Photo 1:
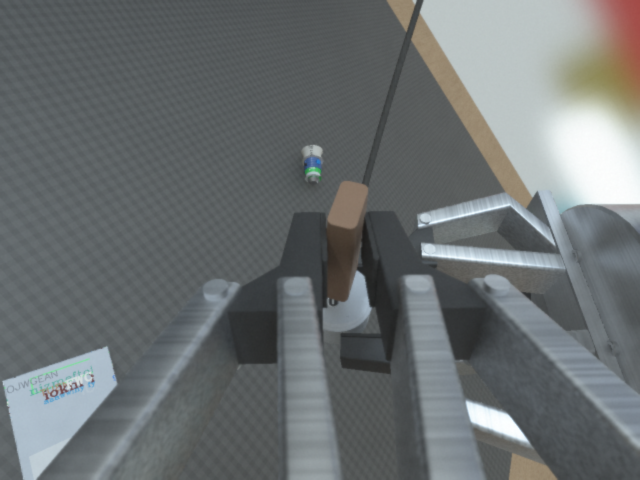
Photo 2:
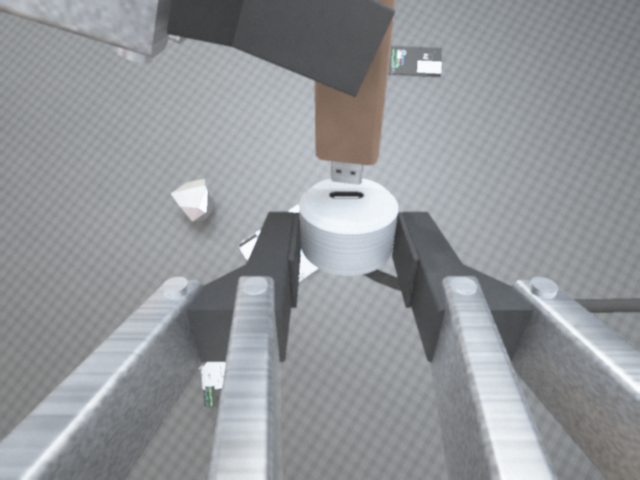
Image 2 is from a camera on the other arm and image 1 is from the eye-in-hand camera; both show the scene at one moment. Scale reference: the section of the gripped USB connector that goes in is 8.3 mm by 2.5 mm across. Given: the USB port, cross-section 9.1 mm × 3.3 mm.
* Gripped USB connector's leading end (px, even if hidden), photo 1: [341, 289]
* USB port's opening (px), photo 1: [333, 294]
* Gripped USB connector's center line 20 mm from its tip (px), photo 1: [343, 261]
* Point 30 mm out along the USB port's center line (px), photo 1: [335, 253]
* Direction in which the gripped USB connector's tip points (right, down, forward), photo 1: [0.00, 0.57, 0.82]
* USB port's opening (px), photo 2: [346, 195]
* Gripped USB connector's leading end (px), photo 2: [346, 181]
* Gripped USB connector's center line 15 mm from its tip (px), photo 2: [349, 124]
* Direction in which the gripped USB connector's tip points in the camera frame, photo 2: [0.00, 0.80, 0.60]
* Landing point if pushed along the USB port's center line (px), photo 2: [345, 200]
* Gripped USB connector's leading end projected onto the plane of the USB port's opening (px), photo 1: [340, 296]
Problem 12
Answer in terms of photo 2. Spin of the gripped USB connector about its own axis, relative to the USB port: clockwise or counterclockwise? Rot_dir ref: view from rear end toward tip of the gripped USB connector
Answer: Clockwise
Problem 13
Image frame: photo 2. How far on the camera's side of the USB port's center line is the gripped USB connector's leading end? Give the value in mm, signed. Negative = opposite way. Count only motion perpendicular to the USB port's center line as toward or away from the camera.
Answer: 2.6
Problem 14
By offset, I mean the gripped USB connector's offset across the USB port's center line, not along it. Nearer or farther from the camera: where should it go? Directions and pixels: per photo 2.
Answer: farther
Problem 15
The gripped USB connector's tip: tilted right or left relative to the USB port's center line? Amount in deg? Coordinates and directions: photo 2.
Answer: 0°
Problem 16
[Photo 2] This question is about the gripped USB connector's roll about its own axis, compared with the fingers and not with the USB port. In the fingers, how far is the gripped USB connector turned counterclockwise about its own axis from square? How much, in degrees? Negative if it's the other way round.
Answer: -19
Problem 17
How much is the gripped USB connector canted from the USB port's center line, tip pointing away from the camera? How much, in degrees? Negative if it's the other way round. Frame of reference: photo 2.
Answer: 0
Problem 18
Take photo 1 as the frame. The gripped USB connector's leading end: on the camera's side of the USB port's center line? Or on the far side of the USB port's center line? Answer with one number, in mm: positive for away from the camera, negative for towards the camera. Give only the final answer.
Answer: -0.4
